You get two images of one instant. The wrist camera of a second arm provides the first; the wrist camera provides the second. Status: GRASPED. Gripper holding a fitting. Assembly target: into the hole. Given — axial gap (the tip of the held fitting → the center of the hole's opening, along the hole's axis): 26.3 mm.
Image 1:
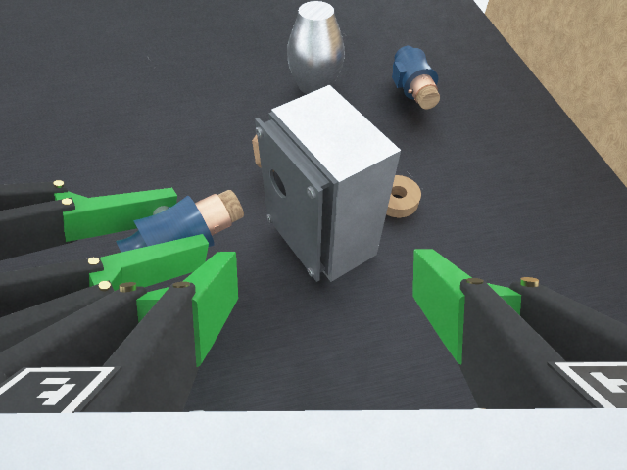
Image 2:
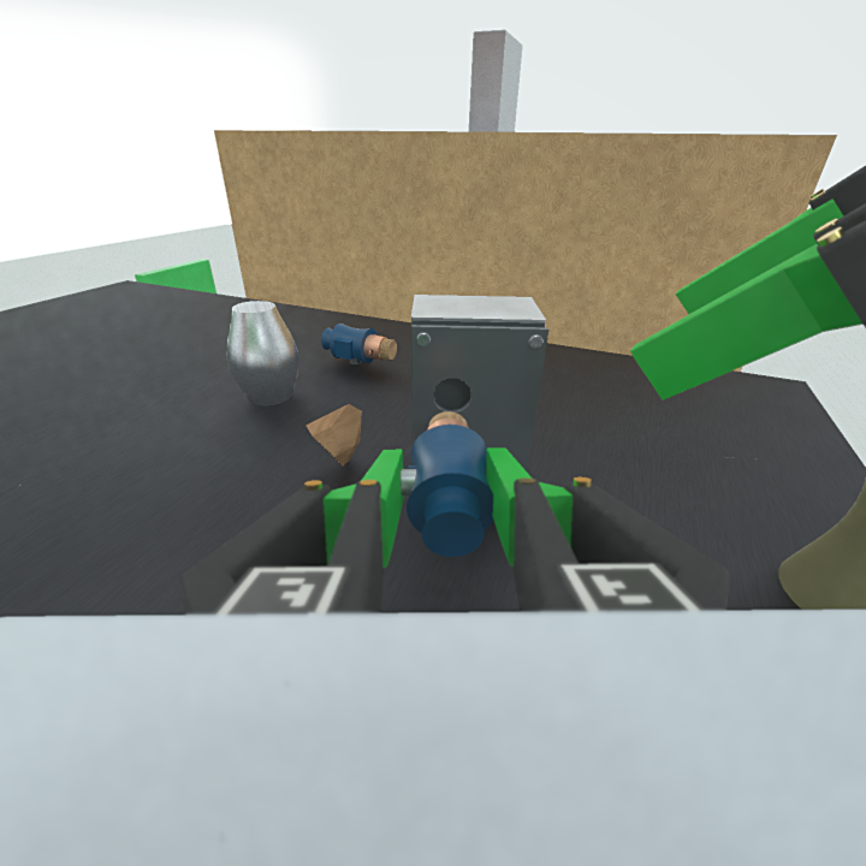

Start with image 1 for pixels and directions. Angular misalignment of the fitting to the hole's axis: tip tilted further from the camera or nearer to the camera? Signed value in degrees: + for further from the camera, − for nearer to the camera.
0.1
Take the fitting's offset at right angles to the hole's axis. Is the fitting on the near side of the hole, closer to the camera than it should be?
No
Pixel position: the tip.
x=236, y=203
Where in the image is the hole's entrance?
x=277, y=184
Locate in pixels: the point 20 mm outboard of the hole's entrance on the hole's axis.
x=247, y=198
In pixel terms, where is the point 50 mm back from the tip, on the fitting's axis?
x=155, y=243
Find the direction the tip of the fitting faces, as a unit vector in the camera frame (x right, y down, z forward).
[0.83, -0.46, 0.32]
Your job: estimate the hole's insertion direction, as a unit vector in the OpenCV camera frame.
[0.83, -0.45, 0.32]
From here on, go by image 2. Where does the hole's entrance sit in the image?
x=452, y=395
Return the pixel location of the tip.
x=448, y=428
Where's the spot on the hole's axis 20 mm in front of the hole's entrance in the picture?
x=453, y=416
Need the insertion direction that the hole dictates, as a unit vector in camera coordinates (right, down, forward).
[0.01, -0.53, 0.85]
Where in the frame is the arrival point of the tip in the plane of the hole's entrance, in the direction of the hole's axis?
x=446, y=400
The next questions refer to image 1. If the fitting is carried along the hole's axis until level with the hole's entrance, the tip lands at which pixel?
x=275, y=184
